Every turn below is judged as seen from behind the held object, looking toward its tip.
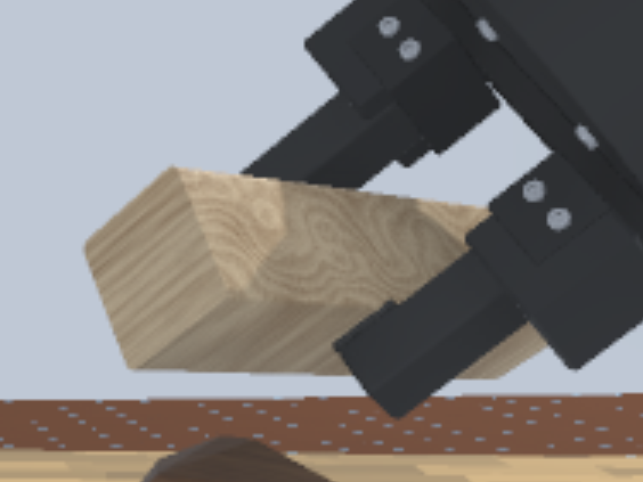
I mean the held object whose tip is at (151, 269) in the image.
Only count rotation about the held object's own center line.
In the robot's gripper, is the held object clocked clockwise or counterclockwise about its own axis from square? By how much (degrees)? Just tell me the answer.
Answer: 16° counterclockwise
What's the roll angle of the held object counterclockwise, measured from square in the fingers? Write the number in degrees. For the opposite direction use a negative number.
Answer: 16
